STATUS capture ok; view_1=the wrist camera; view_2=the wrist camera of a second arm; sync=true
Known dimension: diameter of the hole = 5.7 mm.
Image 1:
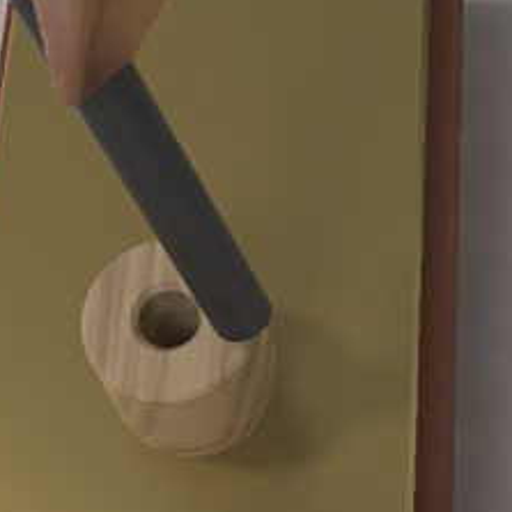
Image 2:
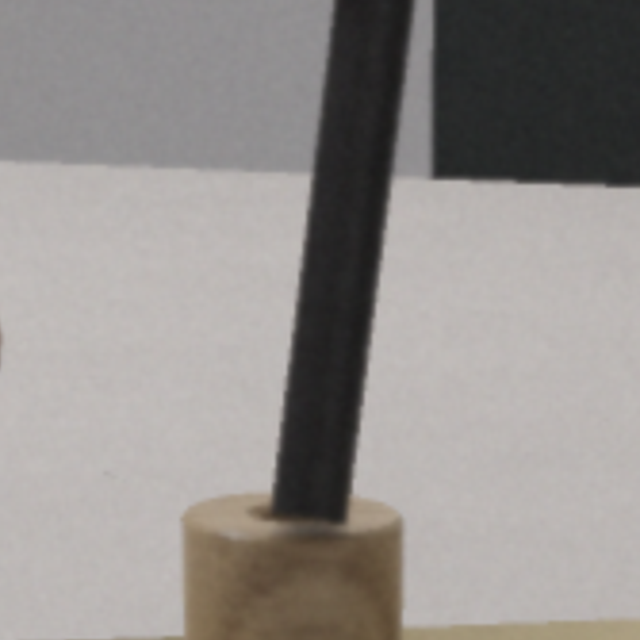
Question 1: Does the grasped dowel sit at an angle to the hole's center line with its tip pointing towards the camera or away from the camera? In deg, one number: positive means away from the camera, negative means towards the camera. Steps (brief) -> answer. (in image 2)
If it were straight, the grasped dowel would be seen about 78° from end-on
It's seen about 93° from end-on
Its upper end leans 93 - 78 = 15° away from the camera, so its tip points towards the camera
=> -15
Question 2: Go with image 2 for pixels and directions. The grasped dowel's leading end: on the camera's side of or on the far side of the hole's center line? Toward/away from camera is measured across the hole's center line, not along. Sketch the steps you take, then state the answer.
Image 2: tip at (308,519), hole at (293,512)
Image 1: tip at (242,315), hole at (168,316)
Let g be the gap along the axis, d the offset away from image 2's camera, and s the offset to the right in image 2
s ≈ 1.1 mm
In image 2 it looks -0.4 mm out along the axis: 0.98 g + 0.2 d = -0.4
In image 1 it looks 6.0 mm across the axis (right is positive): -0.79 d + 0.61 s = 6.0
Solving: g = 1.0 mm, d = -6.7 mm
=> camera's side
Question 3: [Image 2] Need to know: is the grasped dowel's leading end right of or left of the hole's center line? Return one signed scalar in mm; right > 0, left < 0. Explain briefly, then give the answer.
Tip at (308,519), hole at (293,512)
Gap along the axis ≈ 0.9 mm
Pushed straight in, it lands at (308,532)
Its miss has a component of 15.4 px right
Scale that way ≈ 14.1 px/mm
Offset = 15.4 / 14.1 = 1.1 mm
=> 1.1
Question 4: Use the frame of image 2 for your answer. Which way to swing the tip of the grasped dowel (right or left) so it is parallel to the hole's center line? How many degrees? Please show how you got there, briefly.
Tip at (308,519)
30 mm back along its center line: (366,68)
If it were straight, that would be at (306,55)
The difference has a component of 61.1 px right
At about 15.04 px/mm, that's 61.1 / 15.04 = 4.1 mm
Its upper end leans asin(4.1 / 30) = 8° that way, so its tip points left
=> right, 8°
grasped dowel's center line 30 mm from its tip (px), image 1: (110,95)
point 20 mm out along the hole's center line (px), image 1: (124,214)
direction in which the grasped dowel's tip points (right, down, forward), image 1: [0.41, 0.59, 0.69]
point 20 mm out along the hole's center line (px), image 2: (291,219)
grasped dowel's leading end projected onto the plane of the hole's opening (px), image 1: (243,320)
